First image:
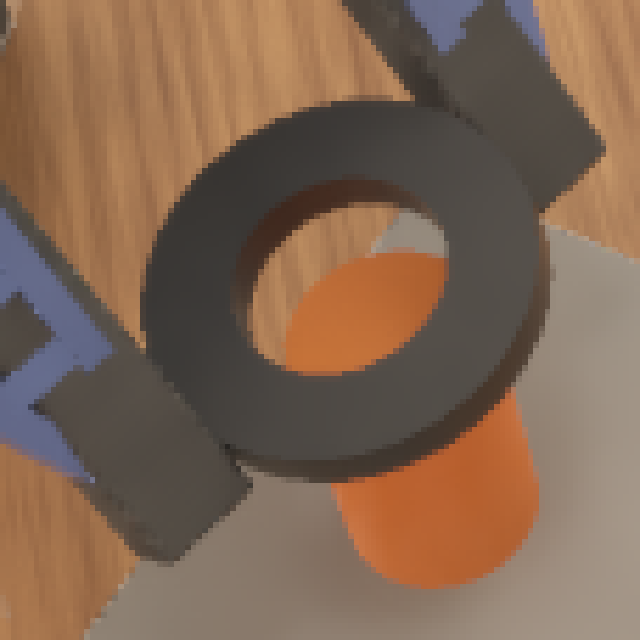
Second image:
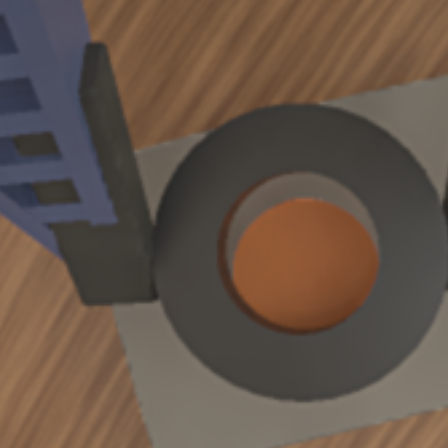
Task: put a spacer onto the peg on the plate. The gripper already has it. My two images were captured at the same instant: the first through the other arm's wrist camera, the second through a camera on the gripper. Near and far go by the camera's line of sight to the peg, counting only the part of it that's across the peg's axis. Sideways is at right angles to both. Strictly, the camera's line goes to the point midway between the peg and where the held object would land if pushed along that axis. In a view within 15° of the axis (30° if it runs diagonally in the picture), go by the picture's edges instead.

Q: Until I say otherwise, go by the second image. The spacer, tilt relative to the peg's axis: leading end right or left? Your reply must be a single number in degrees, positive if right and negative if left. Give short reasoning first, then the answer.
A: Leading end at [303, 251]
10 mm back along its center line: [288, 257]
If it were straight, that would be at [304, 257]
The difference has a component of 15.8 px left
At about 9.83 px/mm, that's 15.8 / 9.83 = 1.6 mm
Its rear end leans asin(1.6 / 10) = 9° that way, so its leading end points right
So: 9
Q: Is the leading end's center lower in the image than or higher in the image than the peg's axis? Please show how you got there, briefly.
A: Leading end at [303, 251], peg at [306, 272]
Gap along the axis ≈ 3.3 mm
Pushed straight on, it lands at [303, 249]
Its miss has a component of 23.1 px up in the image
Scale that way ≈ 8.54 px/mm
Offset = 23.1 / 8.54 = 2.7 mm
So: higher
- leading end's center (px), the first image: [356, 299]
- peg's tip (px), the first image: [389, 335]
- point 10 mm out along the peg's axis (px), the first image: [367, 267]
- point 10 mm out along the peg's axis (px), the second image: [307, 280]
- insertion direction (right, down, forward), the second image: [0.00, -0.28, 0.96]
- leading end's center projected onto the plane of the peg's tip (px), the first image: [363, 321]
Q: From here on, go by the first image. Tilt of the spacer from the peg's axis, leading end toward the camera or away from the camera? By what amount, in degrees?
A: away, 5°
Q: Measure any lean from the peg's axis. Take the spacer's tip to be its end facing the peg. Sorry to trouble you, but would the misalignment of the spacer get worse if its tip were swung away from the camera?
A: Yes
